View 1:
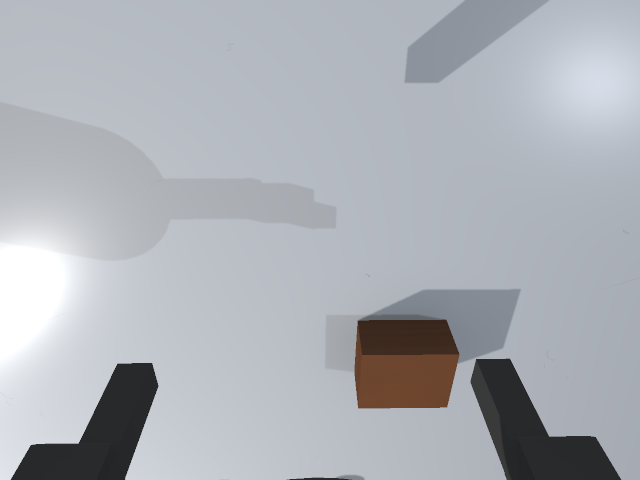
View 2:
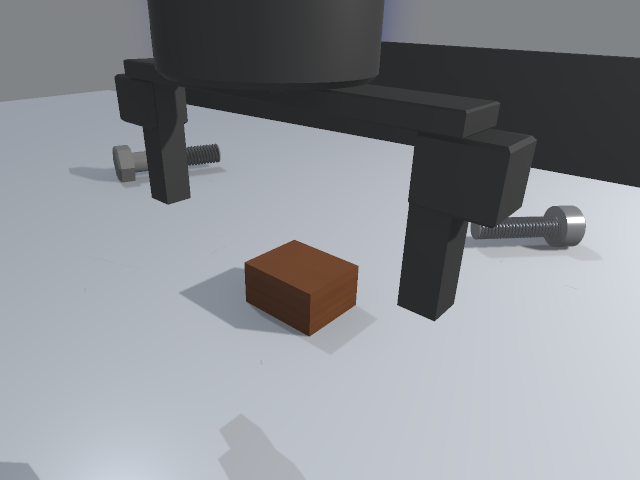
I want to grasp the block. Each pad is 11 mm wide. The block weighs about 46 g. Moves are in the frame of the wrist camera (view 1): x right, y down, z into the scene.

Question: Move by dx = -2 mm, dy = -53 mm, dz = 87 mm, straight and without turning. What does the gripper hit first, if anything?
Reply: The table

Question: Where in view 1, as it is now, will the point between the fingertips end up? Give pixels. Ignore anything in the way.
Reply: [313, 223]

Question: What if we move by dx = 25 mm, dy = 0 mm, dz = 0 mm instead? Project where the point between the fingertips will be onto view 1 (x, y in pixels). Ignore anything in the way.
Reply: [390, 372]

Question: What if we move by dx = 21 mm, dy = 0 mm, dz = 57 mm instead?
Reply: [361, 335]
